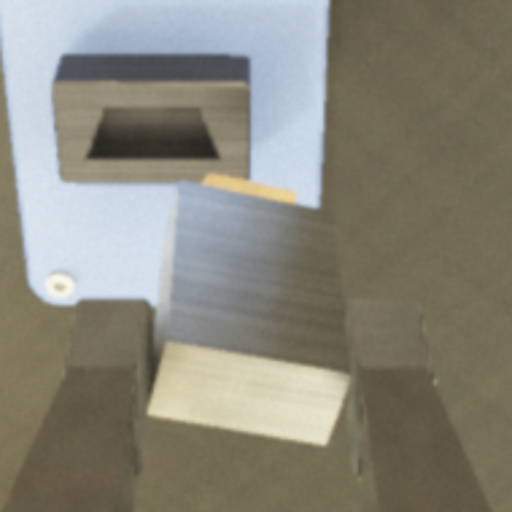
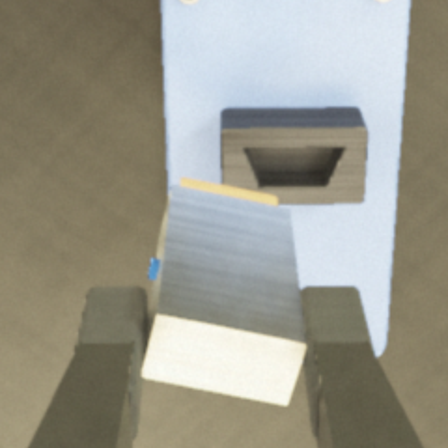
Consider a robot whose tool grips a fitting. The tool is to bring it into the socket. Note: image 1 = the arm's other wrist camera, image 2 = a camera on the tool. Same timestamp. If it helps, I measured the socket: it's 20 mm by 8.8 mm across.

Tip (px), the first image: (246, 202)
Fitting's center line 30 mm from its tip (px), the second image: (223, 315)
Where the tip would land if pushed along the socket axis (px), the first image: (246, 147)
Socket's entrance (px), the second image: (293, 168)
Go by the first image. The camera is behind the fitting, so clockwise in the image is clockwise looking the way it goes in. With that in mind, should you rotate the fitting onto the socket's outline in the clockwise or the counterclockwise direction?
Rotate it in the counterclockwise direction.
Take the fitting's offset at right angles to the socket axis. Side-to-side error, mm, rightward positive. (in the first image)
13.9 mm
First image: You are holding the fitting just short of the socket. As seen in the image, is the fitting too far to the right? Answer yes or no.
Yes
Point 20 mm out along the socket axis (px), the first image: (142, 210)
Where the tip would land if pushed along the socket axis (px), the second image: (223, 160)
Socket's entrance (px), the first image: (152, 135)
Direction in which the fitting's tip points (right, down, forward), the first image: [-0.02, -0.55, 0.84]
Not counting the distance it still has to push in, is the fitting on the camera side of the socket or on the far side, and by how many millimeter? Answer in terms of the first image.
On the far side, 0.8 mm.
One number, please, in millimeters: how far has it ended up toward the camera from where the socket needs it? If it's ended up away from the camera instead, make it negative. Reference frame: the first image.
-0.8 mm
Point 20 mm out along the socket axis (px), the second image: (303, 227)
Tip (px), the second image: (224, 202)
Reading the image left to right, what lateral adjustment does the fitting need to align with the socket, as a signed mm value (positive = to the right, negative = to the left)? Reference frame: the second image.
+13.6 mm
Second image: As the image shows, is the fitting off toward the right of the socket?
No
